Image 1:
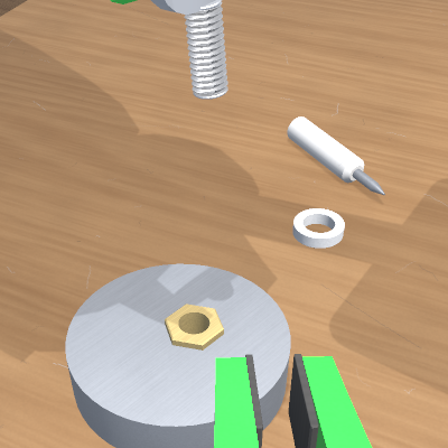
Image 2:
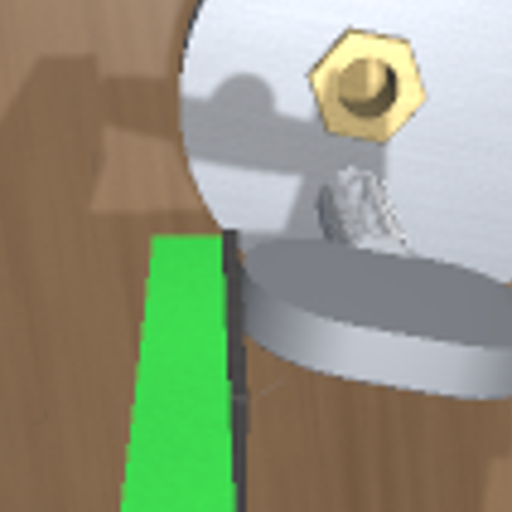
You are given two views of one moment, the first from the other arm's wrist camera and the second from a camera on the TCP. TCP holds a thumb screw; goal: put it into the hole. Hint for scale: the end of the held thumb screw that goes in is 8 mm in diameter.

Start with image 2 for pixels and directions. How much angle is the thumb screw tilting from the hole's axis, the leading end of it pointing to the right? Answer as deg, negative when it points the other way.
-1
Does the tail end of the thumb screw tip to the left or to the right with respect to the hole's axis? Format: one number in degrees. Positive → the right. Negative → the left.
1
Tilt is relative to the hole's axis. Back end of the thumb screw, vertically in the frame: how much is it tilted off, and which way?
6°, down
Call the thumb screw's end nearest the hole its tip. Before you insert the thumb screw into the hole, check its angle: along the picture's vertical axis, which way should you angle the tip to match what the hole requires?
Down
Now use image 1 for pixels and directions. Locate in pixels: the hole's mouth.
(194, 323)
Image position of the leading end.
(210, 91)
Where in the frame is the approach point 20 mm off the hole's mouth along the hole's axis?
(192, 267)
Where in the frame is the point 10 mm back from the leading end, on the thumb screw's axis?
(206, 46)
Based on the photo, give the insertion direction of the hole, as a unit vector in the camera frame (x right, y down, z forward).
[0.04, 0.70, 0.71]
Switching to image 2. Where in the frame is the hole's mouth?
(368, 88)
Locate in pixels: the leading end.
(353, 204)
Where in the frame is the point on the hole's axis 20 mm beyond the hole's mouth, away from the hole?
(385, 116)
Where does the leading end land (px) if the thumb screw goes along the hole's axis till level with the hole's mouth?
(306, 89)
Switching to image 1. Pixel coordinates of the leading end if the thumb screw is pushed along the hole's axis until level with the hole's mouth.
(210, 304)
